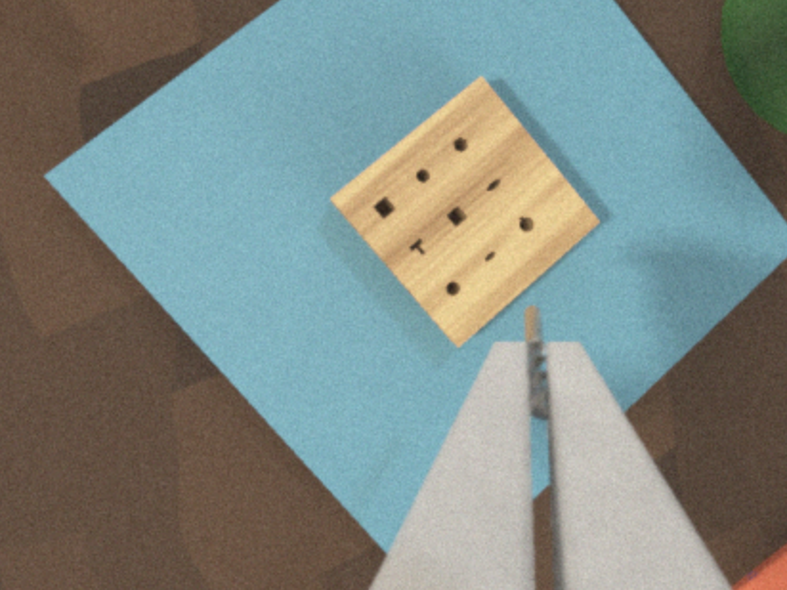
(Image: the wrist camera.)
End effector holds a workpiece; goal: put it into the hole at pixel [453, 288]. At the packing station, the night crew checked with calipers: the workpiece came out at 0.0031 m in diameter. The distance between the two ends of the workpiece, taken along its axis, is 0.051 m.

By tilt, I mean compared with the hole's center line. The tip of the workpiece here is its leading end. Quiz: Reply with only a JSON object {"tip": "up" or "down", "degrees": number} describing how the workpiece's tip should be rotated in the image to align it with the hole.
{"tip": "down", "degrees": 8}
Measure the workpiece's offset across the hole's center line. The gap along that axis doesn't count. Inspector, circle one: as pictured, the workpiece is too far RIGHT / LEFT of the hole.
Right
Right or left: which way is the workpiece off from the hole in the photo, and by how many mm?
Right, 5.7 mm
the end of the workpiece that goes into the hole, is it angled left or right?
right
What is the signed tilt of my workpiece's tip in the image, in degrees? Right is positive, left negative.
12°
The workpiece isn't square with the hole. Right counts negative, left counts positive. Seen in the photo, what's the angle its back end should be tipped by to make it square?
-12°
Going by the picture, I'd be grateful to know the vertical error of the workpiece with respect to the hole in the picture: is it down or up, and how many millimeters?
Down, 0.9 mm
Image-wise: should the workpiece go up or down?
Up
